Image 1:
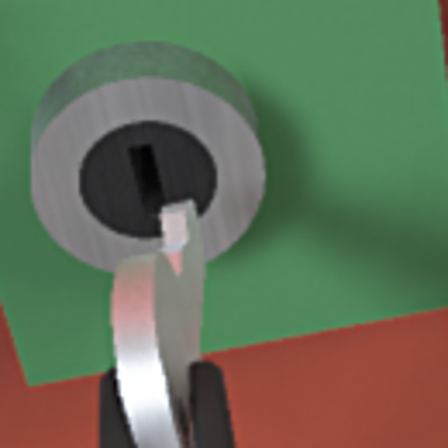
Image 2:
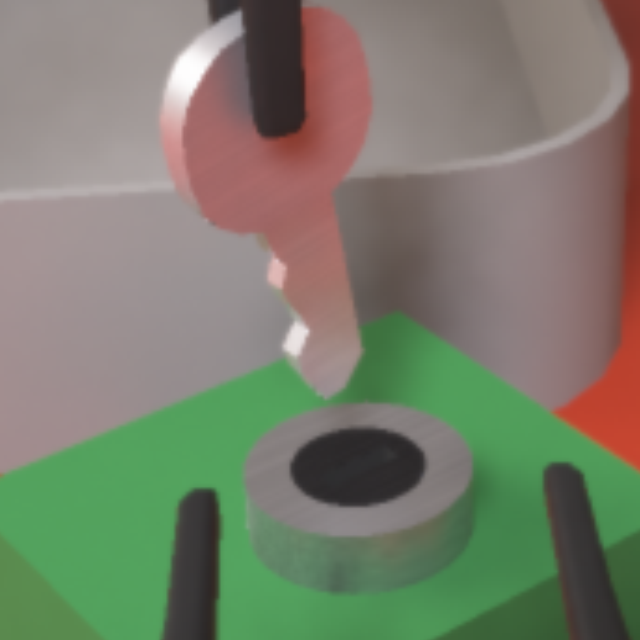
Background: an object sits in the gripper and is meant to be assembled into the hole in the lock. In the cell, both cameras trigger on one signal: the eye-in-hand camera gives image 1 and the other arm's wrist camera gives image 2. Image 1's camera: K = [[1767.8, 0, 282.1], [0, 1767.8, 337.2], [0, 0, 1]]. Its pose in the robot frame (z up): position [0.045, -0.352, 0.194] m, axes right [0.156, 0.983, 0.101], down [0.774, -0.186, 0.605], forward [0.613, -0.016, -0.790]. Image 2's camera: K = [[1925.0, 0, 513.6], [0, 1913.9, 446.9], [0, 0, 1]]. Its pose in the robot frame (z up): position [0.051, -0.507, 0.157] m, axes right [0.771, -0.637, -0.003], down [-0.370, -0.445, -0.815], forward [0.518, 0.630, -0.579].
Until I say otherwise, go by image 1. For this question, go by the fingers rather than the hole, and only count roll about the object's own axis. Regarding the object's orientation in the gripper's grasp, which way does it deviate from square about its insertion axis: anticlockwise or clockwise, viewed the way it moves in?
Anticlockwise
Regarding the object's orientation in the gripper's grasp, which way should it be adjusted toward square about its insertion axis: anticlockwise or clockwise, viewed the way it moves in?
Clockwise
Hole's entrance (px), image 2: (358, 466)
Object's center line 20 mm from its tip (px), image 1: (175, 304)
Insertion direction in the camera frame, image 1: [-0.10, -0.61, 0.79]
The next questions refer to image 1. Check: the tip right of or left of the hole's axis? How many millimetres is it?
3.5 mm right
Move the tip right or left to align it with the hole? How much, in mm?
3.5 mm left
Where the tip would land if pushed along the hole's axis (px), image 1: (180, 168)
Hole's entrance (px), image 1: (148, 181)
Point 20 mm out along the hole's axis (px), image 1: (156, 291)
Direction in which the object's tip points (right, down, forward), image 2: [0.09, 0.71, 0.70]
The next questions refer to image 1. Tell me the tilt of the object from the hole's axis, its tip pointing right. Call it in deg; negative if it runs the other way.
+5.0
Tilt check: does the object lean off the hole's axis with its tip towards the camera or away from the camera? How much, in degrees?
9.2 deg away
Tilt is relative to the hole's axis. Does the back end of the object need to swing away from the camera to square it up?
Yes
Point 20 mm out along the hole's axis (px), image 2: (348, 308)
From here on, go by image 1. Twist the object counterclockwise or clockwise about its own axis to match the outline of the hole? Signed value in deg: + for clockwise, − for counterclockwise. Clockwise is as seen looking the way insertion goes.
+3.2
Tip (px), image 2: (328, 388)
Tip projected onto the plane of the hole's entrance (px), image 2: (333, 454)
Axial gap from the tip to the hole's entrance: 8.7 mm
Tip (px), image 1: (184, 213)
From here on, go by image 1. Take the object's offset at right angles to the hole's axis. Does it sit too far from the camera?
No.
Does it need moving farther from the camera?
Yes.
